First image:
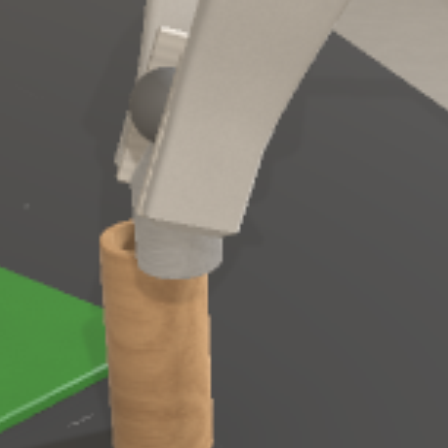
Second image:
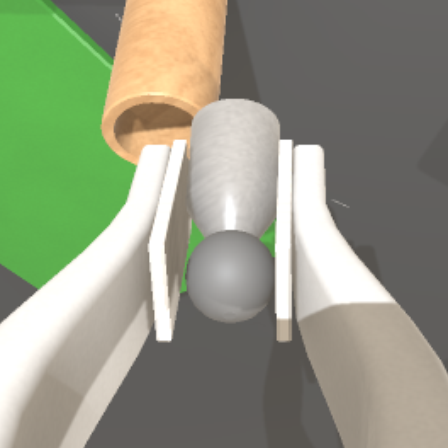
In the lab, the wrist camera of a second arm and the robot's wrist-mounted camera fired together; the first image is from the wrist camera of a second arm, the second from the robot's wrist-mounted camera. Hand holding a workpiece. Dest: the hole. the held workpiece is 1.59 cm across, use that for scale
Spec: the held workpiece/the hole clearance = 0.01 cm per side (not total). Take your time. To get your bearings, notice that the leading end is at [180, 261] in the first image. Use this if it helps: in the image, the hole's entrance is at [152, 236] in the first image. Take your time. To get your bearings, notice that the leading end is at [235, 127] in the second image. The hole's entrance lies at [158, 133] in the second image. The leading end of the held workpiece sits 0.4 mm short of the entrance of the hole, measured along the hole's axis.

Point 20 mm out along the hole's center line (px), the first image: [147, 140]
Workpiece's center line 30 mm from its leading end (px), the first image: [170, 111]
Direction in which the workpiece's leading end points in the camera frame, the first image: [-0.01, 0.90, 0.43]
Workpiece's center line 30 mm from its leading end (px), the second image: [231, 270]
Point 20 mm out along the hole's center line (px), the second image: [145, 222]
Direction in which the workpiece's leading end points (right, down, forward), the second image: [-0.02, -0.72, 0.69]
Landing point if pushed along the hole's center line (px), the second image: [235, 125]
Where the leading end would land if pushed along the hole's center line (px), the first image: [180, 263]
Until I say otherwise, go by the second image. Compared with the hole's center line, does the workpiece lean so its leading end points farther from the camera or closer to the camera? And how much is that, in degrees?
Closer, 1°
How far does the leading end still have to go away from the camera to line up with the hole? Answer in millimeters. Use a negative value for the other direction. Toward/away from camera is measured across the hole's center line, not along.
4
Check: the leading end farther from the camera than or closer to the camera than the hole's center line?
Closer
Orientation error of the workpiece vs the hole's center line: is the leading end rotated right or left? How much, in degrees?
Left, 1°
